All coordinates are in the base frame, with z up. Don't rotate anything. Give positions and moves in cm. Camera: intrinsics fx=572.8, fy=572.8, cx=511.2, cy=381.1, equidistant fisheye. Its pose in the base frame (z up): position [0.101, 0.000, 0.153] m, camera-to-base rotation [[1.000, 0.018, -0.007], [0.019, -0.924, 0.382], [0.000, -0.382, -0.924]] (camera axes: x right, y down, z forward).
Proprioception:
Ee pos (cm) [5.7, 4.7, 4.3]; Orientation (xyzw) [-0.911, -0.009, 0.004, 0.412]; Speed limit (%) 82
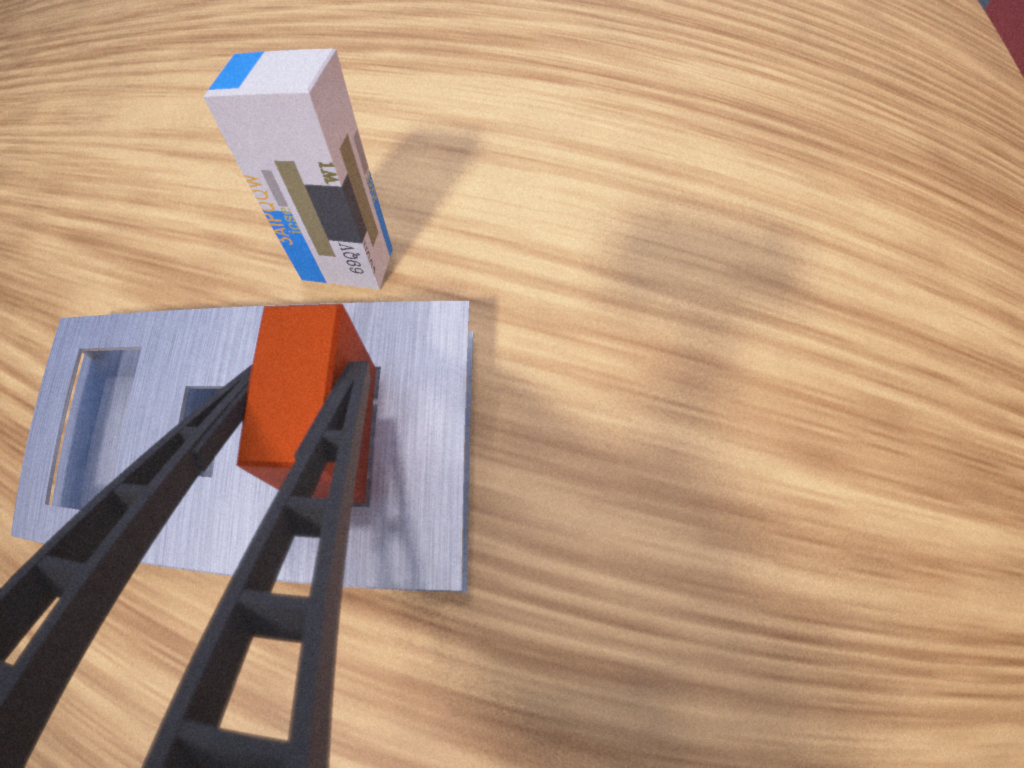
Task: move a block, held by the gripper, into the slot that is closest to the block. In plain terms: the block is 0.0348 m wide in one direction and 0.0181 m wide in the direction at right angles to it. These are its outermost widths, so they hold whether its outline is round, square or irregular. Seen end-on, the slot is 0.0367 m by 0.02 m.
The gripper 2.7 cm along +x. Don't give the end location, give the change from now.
[2.7, 0.0, 0.0]
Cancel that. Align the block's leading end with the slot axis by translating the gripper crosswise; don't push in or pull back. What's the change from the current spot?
[0.0, 0.0, 0.0]
